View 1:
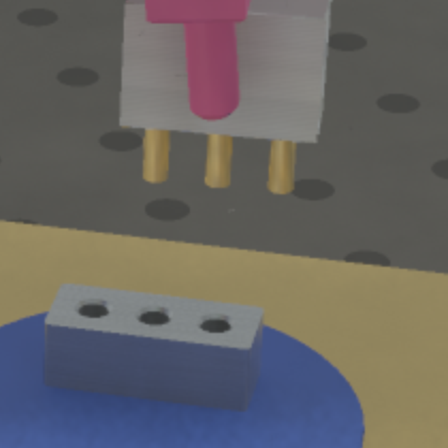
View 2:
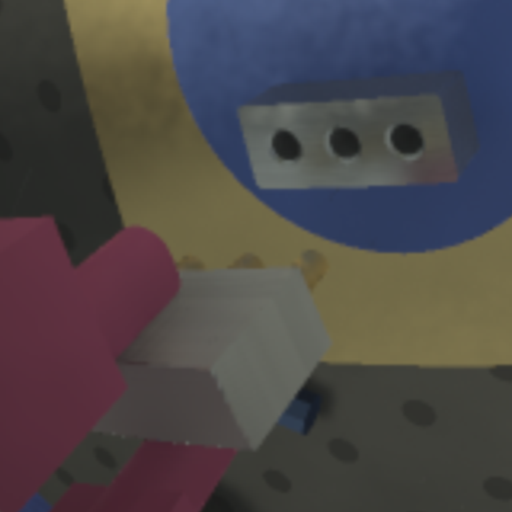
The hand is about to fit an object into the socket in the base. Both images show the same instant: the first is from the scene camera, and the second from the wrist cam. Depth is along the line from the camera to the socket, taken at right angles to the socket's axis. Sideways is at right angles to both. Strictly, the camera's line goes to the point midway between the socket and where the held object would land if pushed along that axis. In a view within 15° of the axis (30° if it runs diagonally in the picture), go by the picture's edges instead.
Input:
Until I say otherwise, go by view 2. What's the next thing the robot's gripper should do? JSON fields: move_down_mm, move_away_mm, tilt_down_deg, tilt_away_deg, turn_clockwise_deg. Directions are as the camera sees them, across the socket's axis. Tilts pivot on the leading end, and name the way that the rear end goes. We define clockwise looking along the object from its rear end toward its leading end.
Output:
{"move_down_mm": -4.4, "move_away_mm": -14.3, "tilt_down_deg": -1, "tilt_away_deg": -2, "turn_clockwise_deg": 4}

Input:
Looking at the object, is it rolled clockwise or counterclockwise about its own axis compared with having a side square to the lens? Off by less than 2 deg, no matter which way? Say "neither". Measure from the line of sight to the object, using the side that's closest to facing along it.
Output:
Clockwise
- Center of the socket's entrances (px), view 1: (154, 315)
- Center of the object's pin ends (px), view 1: (217, 182)
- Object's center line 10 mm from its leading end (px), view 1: (220, 135)
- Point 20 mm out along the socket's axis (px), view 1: (157, 224)
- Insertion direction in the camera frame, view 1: [0.01, 0.83, 0.55]
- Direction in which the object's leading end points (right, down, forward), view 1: [-0.01, 0.85, 0.53]
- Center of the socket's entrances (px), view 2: (342, 144)
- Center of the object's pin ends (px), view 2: (252, 265)
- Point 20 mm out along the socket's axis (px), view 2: (292, 189)
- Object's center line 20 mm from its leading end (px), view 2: (189, 330)
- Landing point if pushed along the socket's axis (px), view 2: (313, 206)
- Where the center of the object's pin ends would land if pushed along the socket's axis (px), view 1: (212, 291)

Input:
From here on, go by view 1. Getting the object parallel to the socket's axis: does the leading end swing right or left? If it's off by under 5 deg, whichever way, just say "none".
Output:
none
